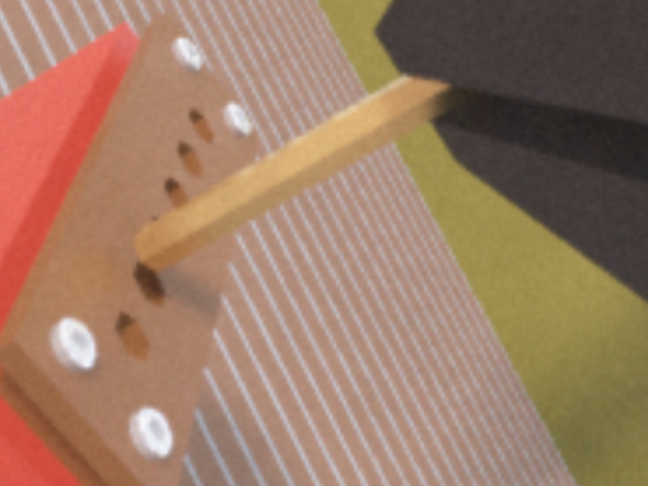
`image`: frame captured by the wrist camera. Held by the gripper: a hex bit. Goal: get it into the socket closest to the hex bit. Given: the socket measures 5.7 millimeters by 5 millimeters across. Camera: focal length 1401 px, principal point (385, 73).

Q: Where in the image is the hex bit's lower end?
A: (148, 251)
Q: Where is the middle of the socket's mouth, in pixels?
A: (149, 284)
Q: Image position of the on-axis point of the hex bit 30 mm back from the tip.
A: (372, 123)
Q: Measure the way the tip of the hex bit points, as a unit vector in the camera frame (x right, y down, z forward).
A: [-0.79, 0.46, 0.41]
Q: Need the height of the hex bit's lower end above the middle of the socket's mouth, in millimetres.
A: 2.2 mm
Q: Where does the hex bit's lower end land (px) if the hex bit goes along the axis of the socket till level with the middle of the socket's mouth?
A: (132, 260)
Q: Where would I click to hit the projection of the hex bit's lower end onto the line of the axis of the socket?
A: (166, 275)
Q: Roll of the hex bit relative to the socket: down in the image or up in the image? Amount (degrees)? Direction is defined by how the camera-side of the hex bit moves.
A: Can't tell exactly from this view: probably between 16° up and 18° down. I'd look again from closer, or from another side.
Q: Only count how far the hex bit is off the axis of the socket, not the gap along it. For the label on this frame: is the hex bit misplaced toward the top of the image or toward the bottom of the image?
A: Top
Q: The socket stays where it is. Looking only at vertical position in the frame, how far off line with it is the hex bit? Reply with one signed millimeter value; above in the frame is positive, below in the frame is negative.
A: +3.1 mm
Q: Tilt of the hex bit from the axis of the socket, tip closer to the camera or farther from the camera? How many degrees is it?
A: farther, 11°
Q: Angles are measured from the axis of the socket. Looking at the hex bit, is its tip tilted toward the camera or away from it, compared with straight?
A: away
